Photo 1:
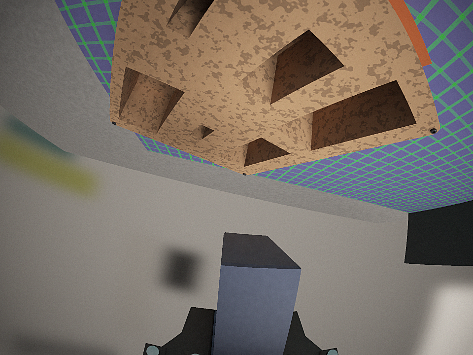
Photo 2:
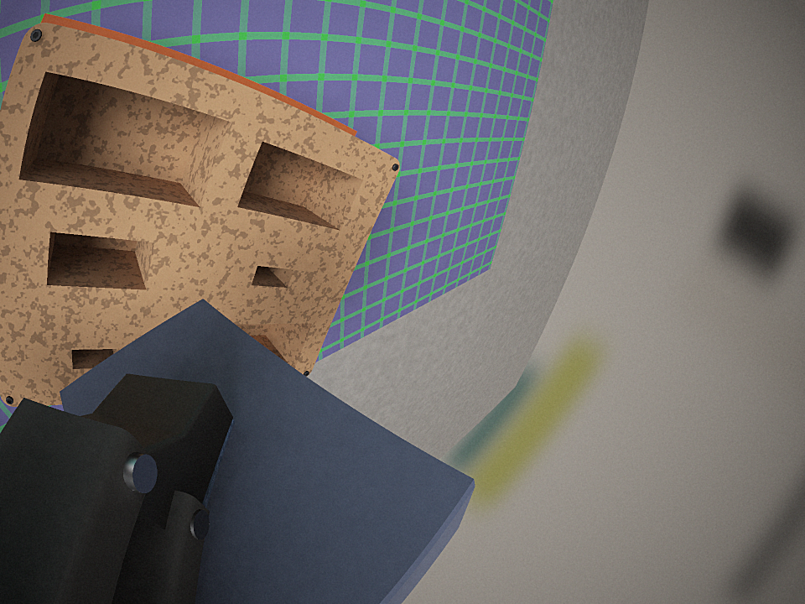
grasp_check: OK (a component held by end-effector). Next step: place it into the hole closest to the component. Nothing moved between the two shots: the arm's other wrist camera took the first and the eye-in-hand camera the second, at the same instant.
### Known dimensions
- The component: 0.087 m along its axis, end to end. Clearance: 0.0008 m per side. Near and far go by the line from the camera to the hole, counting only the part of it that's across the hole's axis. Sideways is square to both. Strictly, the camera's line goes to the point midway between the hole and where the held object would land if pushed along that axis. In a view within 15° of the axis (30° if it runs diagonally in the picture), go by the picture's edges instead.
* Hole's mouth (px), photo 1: [285, 73]
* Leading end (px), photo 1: [252, 245]
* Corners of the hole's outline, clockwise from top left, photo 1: [236, 84], [308, 29], [344, 66], [270, 104]
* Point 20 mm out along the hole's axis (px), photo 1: [282, 104]
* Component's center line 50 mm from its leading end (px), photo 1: [239, 343]
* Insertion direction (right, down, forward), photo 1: [0.20, -0.94, 0.27]
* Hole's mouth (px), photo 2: [99, 263]
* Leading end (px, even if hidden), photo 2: [146, 372]
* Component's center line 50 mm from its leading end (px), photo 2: [236, 490]
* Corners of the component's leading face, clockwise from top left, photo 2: [62, 390], [200, 300], [222, 355], [103, 440]
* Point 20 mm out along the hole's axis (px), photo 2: [101, 284]
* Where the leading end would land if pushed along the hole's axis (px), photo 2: [117, 257]
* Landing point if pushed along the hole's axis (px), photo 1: [279, 84]
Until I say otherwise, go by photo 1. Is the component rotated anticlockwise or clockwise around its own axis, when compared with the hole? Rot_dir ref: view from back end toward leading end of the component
Anticlockwise
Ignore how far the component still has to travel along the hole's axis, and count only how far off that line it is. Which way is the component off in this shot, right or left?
It's off to the left.
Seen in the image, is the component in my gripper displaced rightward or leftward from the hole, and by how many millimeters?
Leftward, 2.8 mm
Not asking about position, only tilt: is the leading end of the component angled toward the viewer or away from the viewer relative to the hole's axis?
Toward
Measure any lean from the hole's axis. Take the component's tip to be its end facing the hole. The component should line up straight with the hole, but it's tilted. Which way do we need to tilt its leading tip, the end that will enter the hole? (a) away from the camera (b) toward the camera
a
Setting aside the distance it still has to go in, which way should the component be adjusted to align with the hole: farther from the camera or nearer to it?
Nearer
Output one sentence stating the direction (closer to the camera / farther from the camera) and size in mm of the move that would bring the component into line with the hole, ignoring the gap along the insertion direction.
Move it 9.0 mm closer to the camera.
